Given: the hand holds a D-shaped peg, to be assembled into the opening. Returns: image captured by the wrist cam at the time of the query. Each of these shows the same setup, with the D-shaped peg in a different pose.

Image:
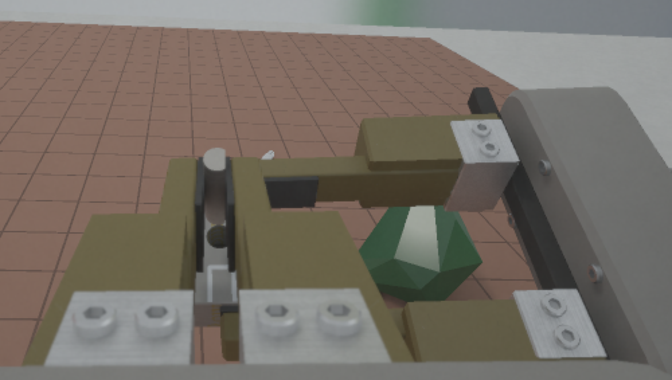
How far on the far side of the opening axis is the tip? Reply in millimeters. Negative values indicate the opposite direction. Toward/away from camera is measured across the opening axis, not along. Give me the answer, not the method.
1.3
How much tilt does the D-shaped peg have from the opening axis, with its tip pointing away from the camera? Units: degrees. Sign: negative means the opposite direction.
0
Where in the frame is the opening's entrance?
[219, 236]
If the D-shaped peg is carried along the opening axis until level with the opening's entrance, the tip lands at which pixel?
[217, 232]

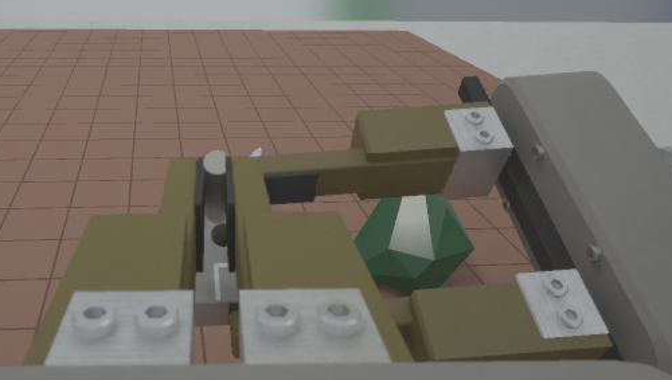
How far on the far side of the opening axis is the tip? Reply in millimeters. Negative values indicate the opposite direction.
1.5
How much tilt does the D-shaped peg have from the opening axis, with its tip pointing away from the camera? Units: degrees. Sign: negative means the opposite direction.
4
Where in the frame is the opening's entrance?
[223, 234]
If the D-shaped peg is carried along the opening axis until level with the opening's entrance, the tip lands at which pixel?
[217, 230]

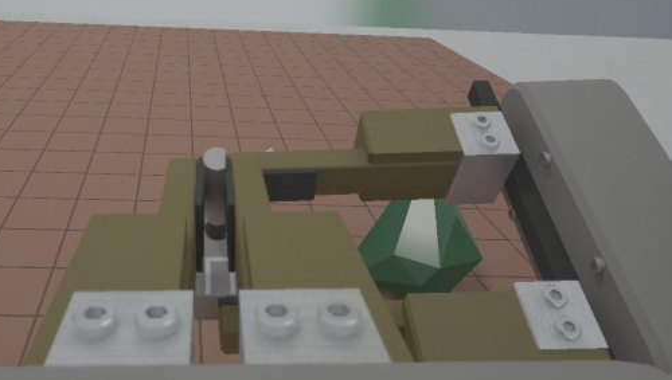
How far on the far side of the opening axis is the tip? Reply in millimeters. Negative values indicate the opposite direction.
0.2
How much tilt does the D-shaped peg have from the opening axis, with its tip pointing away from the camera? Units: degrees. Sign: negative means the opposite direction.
0
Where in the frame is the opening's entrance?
[217, 228]
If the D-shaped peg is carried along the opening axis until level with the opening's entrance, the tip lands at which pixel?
[217, 228]

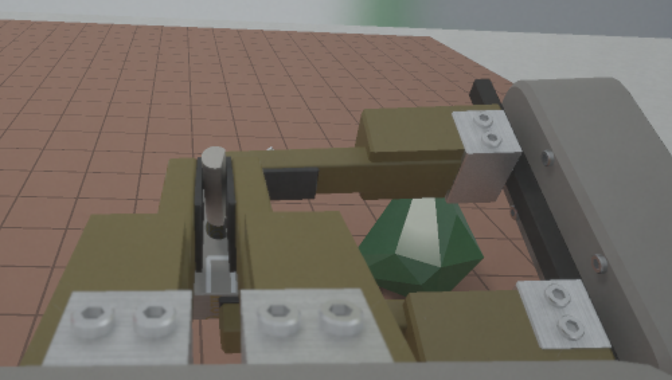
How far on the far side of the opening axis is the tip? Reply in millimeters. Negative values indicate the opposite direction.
0.1
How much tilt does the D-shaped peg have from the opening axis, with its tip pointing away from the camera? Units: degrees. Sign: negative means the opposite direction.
-2
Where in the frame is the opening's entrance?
[218, 227]
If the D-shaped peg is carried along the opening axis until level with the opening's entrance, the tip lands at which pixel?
[218, 227]

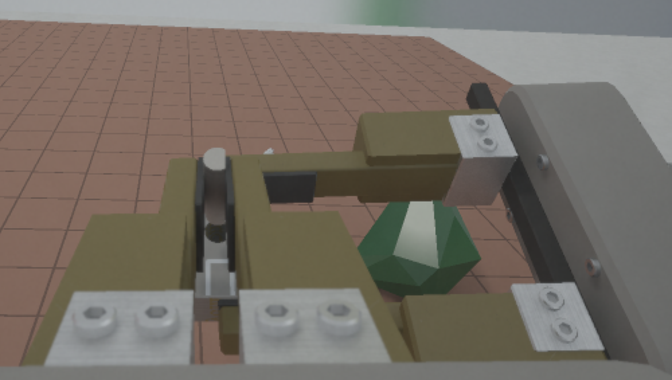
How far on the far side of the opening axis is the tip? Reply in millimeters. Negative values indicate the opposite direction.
0.0
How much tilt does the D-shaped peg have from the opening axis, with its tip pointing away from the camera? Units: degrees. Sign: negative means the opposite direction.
0
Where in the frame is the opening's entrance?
[217, 230]
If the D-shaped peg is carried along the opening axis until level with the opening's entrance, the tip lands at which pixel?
[217, 230]

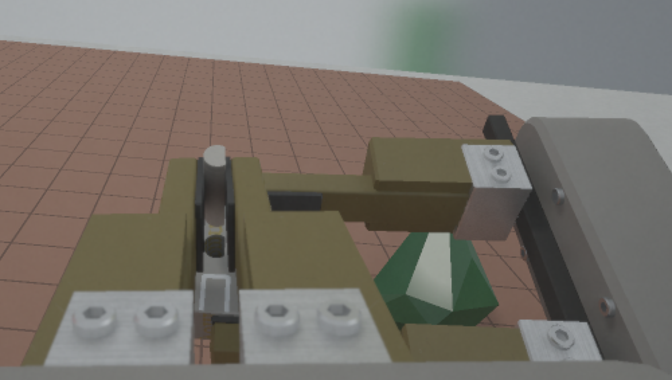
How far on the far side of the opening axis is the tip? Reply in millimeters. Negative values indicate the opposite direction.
3.5
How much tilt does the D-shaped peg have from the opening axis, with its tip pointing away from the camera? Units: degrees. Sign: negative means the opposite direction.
0
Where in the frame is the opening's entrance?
[216, 246]
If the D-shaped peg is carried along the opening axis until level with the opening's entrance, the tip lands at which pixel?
[217, 235]

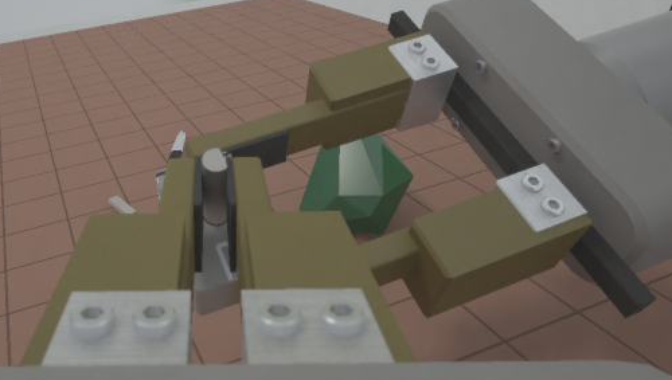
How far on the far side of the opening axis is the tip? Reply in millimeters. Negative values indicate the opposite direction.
0.0
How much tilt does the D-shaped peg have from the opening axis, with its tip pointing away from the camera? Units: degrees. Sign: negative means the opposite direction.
0
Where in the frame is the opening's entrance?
[216, 213]
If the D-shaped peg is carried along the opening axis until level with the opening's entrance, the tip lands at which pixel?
[216, 213]

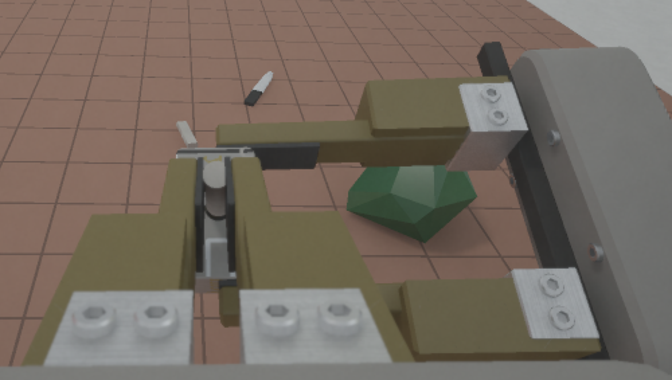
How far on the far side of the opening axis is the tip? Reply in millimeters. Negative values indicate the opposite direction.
0.2
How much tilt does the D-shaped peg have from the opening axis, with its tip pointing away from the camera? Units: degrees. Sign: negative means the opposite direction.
6
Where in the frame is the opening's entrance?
[218, 208]
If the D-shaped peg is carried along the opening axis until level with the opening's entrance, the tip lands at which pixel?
[218, 207]
